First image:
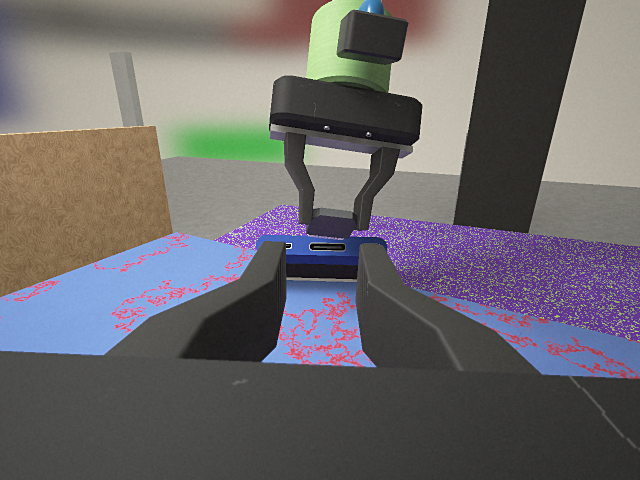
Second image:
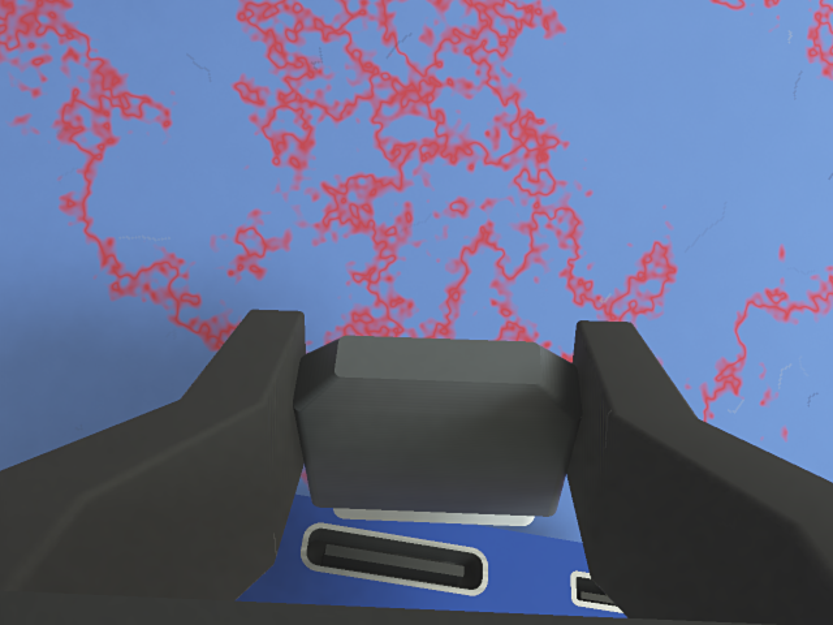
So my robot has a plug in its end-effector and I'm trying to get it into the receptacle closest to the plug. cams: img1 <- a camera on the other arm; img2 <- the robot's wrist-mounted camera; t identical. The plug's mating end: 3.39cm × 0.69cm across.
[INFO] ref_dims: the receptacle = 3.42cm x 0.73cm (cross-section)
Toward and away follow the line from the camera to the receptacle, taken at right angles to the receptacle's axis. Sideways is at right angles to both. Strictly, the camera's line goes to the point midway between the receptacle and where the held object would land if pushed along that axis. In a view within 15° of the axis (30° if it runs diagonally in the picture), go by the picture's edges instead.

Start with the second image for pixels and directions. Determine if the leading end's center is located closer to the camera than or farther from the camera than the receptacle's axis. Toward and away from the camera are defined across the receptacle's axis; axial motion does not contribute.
Farther
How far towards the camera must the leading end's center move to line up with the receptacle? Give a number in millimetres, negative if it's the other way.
1.8
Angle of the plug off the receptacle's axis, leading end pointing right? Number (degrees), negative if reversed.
13
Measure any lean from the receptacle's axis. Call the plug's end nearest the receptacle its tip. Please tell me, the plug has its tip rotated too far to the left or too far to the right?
Too far to the right.
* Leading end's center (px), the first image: [325, 235]
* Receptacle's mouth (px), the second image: [396, 559]
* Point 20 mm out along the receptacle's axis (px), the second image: [419, 518]
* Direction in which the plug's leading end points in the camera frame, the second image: [0.00, 0.66, 0.75]
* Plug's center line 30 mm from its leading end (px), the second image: [437, 401]
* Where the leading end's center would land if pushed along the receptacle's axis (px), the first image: [325, 248]
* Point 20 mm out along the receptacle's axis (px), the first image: [327, 236]
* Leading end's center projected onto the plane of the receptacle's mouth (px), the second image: [404, 553]
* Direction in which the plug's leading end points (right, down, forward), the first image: [-0.18, 0.44, 0.88]
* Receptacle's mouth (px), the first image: [327, 246]
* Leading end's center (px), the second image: [433, 504]
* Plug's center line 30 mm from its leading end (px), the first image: [333, 219]
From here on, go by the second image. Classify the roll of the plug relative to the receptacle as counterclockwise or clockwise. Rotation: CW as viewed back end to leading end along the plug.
Counterclockwise
